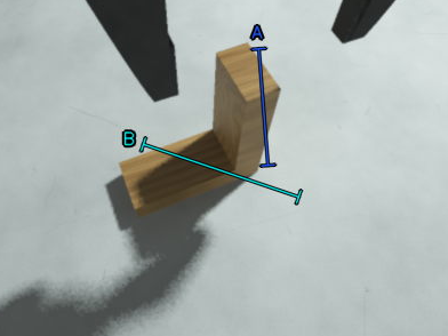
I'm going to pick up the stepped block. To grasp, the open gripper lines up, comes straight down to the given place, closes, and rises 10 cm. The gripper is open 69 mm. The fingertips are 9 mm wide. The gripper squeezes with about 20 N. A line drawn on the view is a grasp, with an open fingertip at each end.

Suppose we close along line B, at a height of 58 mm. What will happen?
The fingers miss it, and close on air.
